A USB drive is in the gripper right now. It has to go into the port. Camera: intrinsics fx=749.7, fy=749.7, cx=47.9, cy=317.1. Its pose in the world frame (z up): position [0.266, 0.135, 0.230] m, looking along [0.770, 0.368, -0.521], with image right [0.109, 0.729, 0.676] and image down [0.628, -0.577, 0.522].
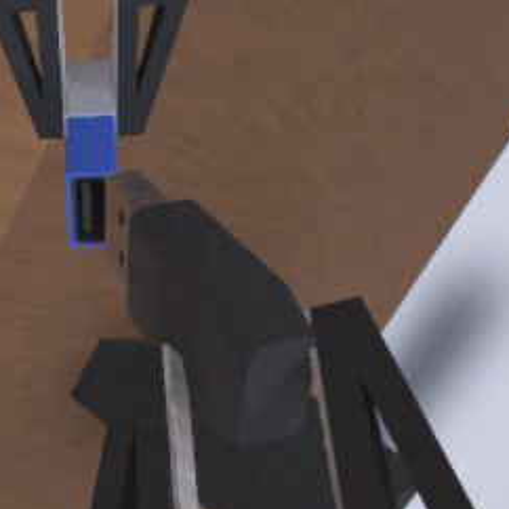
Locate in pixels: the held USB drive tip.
(121, 215)

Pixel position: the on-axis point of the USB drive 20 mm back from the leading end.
(191, 295)

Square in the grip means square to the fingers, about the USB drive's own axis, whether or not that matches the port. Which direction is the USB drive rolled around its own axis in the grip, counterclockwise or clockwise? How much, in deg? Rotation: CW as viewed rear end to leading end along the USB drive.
Clockwise, 29.6 degrees

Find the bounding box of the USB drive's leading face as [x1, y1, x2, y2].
[104, 168, 139, 259]

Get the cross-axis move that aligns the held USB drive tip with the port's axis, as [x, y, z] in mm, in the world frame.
[10.7, -2.9, -2.8]

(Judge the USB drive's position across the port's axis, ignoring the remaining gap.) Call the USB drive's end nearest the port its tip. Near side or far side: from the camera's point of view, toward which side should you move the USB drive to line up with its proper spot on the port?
Far side

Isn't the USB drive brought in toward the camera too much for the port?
Yes

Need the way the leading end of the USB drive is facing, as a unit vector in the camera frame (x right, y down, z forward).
[-0.29, -0.53, 0.80]

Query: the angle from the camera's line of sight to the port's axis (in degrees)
42.9 degrees

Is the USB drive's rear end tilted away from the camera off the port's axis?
No

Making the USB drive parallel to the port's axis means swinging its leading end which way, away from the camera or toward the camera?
Toward

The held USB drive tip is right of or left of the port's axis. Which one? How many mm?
Right, 4 mm

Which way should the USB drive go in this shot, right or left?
It should go left.

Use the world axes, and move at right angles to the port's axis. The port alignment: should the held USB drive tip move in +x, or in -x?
+x

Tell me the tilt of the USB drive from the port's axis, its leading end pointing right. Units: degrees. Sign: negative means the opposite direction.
-19.4

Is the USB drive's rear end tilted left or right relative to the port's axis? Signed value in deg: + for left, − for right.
-19.4

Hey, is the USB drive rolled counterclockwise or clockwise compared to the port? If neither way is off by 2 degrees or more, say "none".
Clockwise

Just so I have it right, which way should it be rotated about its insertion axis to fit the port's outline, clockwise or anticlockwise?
Anticlockwise

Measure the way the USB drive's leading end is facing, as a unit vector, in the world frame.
[0.25, 0.39, -0.89]

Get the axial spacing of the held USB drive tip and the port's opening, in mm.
13 mm

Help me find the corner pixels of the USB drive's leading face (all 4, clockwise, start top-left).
(104, 174), (139, 168), (137, 253), (105, 259)

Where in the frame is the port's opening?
(92, 211)

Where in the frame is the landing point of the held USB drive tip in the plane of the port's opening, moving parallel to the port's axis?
(117, 151)
